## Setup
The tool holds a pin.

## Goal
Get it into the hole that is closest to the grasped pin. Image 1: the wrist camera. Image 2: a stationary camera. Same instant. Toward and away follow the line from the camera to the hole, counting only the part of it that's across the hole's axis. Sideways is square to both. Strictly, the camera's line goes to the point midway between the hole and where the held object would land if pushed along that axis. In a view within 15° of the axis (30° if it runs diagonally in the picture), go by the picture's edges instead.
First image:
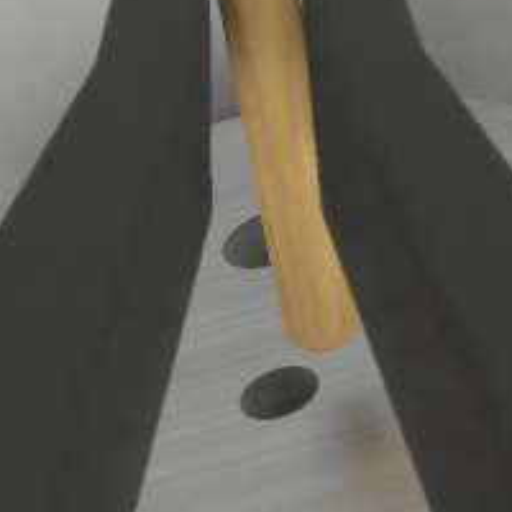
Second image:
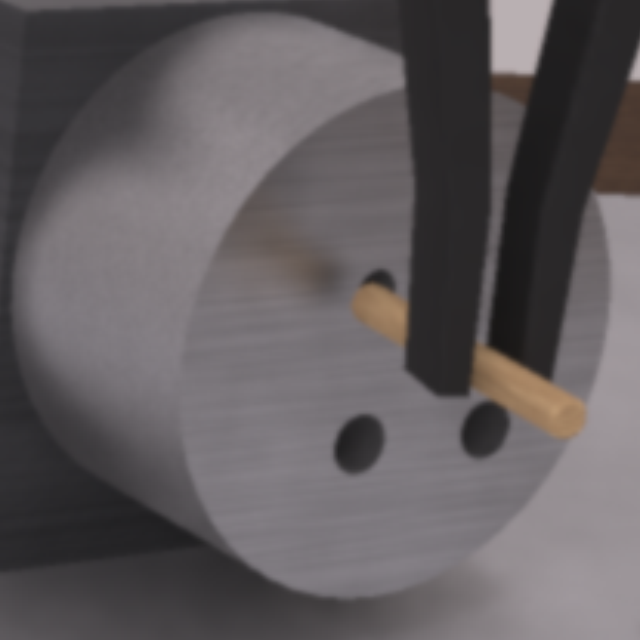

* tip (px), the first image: (323, 335)
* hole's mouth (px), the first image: (279, 392)
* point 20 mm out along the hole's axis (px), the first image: (208, 208)
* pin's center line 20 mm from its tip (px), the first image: (285, 140)
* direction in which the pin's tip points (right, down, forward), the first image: [0.19, 0.89, 0.41]
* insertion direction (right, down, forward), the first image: [0.33, 0.87, 0.38]
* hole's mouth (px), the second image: (377, 291)
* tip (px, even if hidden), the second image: (366, 301)
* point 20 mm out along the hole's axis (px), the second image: (453, 327)
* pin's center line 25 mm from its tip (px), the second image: (444, 347)
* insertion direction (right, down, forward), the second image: [-0.51, -0.24, 0.83]
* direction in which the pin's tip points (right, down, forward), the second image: [-0.38, -0.23, 0.89]
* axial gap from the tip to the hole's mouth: 4.6 mm
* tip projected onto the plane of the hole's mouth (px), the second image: (349, 293)
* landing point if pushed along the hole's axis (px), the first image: (338, 376)

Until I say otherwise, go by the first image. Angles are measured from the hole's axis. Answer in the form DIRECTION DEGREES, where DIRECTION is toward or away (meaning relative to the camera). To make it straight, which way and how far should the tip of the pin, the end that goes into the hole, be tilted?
toward 2

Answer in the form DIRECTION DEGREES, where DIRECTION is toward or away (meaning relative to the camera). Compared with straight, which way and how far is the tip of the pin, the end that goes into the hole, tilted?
away 2

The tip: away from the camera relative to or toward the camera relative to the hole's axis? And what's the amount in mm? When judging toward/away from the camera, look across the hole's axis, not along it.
toward, 1.0 mm

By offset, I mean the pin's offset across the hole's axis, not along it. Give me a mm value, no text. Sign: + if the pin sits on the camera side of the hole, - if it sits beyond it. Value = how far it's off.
1.0

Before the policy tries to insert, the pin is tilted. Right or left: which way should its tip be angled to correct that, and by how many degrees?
Right, 8 degrees

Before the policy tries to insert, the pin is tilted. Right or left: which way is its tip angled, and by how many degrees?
Left, 8 degrees

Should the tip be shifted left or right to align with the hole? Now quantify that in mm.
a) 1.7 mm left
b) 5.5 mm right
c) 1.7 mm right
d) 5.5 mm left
d

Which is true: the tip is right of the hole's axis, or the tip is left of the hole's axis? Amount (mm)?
right, 5.5 mm

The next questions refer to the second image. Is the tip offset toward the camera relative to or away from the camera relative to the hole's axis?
toward
